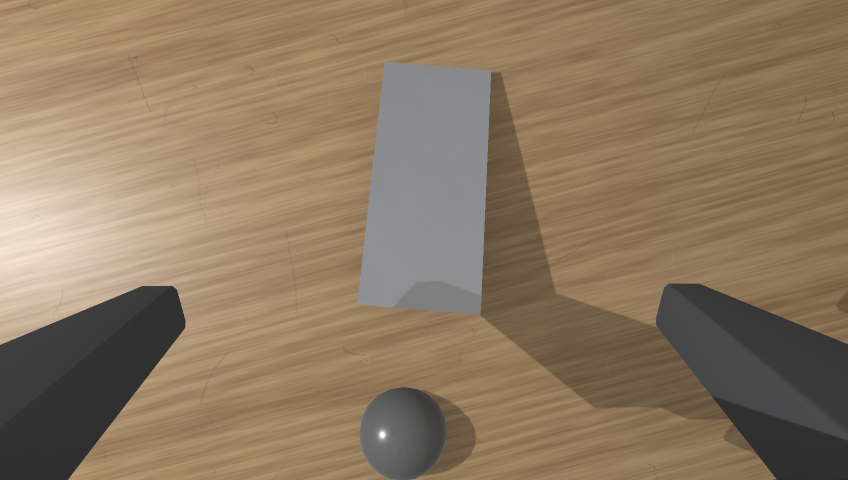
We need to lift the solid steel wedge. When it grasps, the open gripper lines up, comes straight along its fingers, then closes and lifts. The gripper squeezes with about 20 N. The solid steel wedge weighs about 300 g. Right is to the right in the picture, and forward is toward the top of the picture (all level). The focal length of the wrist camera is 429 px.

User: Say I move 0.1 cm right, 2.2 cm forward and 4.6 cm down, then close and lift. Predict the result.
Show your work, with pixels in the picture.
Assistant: Open fingertips: (264, 218) and (583, 217)
Their height above the table: 1.3 cm
Way in: clear.
The fingers overlap it by 0.7 cm from their tips.
Width at the pads: 3.7 cm
Once gripped, the pads press on it about 5° from head-on.
Weight: about 300 g
Center of mass: (426, 212)
The pads can hold that.
Answer: It's held firmly, and lifts cleanly.
